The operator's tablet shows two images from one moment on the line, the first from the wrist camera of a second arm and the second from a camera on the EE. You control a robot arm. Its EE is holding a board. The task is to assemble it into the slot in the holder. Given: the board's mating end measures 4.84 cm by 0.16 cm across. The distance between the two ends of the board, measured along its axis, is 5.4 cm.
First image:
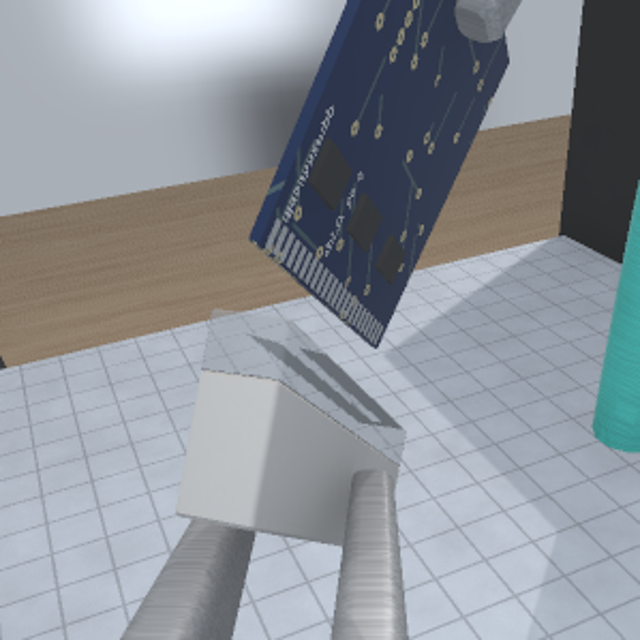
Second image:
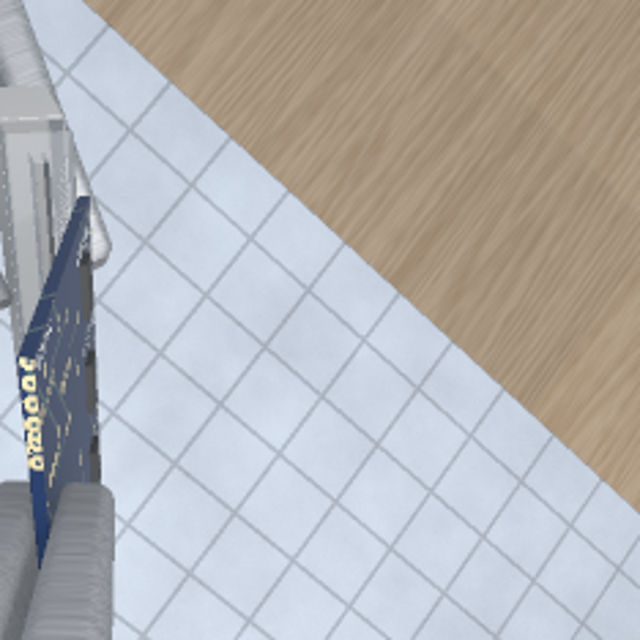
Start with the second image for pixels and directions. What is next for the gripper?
Swing the board's tail end 14.8° right and 9.4° away from the camera, pivoting on its leading end. Shift the board 4 mm left and 2 mm towards the camera. Then guide it straight in.

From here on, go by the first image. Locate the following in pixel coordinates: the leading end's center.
(326, 306)

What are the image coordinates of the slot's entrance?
(334, 384)

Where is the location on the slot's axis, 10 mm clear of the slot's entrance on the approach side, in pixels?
(346, 319)

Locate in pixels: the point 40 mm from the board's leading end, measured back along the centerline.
(443, 44)

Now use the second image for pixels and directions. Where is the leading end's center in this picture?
(91, 358)

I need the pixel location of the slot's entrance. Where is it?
(53, 320)

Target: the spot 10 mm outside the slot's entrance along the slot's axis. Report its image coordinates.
(64, 349)

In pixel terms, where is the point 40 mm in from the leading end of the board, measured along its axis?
(60, 495)

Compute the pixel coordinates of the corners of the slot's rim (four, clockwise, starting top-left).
(34, 163), (48, 162), (68, 442), (57, 444)

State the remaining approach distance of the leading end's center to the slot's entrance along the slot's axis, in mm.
12 mm

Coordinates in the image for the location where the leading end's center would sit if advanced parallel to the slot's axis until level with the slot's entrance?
(77, 323)

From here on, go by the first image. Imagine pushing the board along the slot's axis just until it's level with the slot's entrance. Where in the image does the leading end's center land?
(312, 383)

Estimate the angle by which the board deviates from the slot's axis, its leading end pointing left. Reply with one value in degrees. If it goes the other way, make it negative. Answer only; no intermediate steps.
+13.7

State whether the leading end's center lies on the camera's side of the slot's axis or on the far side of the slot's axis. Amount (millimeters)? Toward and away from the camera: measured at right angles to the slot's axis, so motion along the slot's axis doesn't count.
Far side, 2 mm

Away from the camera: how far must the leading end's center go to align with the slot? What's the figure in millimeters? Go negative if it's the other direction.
-2

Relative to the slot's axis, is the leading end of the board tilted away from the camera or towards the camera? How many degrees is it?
Away, 11.0°

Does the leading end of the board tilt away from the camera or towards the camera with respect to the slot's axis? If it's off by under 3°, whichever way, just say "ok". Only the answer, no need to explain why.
Away
